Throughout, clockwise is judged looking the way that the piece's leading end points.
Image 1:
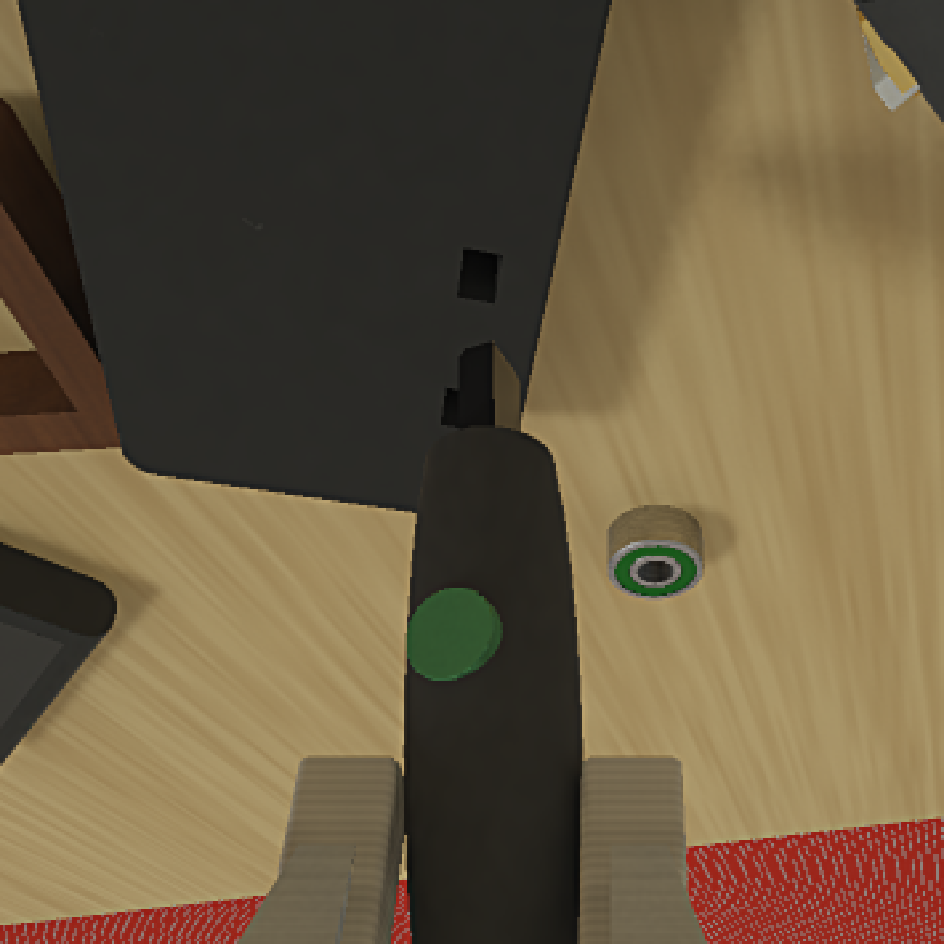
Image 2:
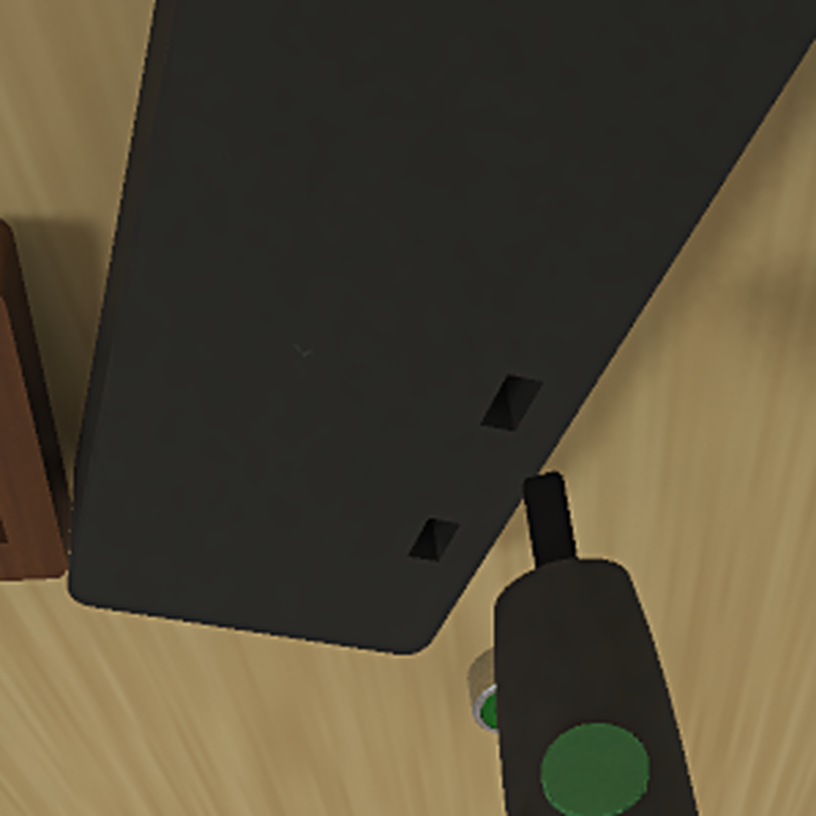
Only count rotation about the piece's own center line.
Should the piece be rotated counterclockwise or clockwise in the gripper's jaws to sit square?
clockwise
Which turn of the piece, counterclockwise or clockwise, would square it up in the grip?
clockwise
